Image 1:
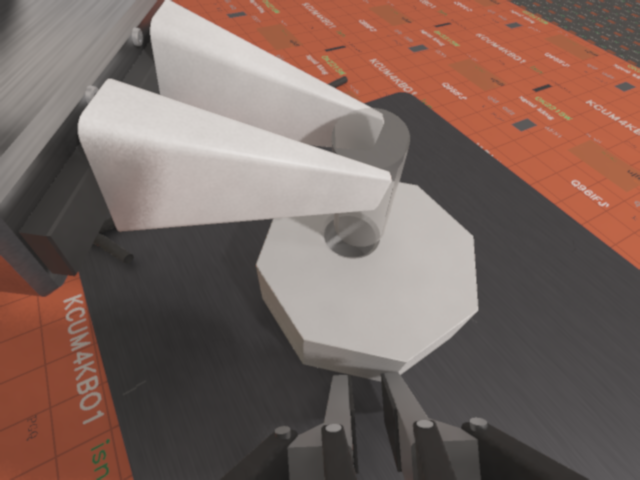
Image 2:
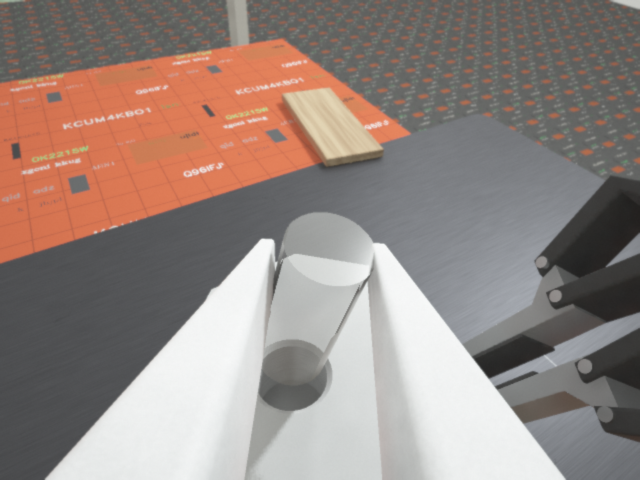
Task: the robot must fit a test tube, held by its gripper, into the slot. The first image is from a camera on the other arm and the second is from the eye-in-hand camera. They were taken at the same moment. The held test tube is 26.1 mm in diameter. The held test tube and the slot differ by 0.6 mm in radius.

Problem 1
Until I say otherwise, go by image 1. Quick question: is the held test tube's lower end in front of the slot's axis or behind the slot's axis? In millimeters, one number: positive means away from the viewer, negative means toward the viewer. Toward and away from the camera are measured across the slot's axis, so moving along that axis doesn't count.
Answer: 1.1
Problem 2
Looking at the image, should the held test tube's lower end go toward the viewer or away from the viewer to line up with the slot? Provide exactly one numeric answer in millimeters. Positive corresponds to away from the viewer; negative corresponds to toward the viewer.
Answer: -1.1
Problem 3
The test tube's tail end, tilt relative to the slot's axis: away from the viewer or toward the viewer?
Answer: toward
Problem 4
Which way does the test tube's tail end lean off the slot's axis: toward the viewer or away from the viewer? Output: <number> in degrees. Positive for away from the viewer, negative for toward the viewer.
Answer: -12.3
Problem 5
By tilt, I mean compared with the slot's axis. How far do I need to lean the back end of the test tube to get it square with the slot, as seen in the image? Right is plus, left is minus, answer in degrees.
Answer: 3.1°
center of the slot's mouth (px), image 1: (350, 233)
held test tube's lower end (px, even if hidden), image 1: (360, 223)
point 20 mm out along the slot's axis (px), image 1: (355, 207)
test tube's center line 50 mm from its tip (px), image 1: (367, 159)
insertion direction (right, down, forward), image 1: [-0.05, 0.57, 0.82]
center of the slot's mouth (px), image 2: (291, 373)
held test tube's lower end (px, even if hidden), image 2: (290, 352)
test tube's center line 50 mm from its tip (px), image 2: (321, 272)
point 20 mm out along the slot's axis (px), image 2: (290, 343)
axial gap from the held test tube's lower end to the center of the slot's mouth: 8.0 mm
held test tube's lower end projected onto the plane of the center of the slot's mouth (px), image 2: (291, 364)
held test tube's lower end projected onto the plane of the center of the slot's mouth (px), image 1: (357, 233)
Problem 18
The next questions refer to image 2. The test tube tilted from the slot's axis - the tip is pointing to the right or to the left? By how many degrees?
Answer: left, 10.8 degrees
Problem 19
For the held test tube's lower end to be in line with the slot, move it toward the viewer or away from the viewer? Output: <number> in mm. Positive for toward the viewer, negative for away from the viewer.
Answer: 4.0
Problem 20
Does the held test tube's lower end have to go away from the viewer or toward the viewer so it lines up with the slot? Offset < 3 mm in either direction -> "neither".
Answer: toward
